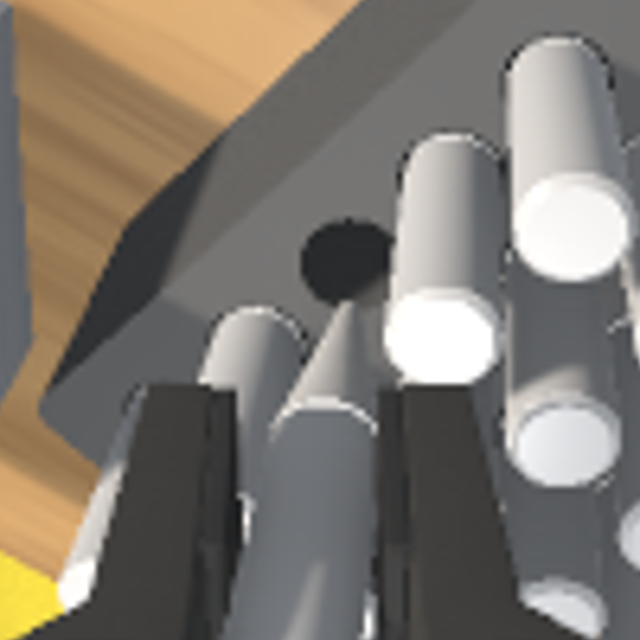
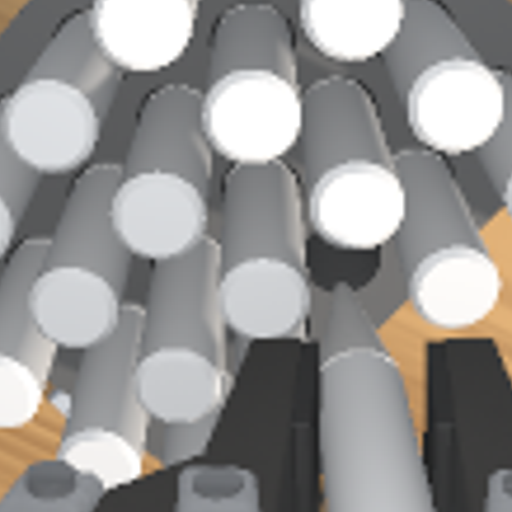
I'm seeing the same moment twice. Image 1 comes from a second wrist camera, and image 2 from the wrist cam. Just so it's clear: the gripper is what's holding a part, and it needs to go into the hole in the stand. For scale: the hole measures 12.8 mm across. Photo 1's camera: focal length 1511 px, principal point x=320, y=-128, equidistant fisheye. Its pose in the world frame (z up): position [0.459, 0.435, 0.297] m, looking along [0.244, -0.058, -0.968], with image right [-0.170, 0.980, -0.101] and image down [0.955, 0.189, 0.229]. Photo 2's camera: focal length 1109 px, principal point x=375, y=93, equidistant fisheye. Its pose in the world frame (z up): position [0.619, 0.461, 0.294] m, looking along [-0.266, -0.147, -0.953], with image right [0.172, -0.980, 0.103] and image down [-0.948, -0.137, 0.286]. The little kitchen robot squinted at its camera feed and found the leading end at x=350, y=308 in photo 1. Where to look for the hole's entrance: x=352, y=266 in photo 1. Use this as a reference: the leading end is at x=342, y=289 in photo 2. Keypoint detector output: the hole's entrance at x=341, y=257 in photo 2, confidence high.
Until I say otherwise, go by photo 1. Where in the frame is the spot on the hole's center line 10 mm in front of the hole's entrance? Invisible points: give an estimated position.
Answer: x=345, y=306
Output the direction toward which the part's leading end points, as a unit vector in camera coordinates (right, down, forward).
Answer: [0.10, -0.23, 0.97]
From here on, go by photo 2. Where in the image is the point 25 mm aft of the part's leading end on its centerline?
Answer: x=356, y=375
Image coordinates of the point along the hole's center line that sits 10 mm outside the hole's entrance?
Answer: x=346, y=285
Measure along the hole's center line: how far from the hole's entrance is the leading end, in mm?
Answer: 10.7 mm
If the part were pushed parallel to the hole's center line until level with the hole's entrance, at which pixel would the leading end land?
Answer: x=337, y=259
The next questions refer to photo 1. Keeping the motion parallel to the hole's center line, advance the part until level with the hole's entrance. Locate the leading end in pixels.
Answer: x=358, y=264
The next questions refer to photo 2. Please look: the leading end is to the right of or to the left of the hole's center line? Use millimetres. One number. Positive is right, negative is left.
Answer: -0.7
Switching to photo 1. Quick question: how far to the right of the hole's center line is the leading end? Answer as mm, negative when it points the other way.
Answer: 0.6
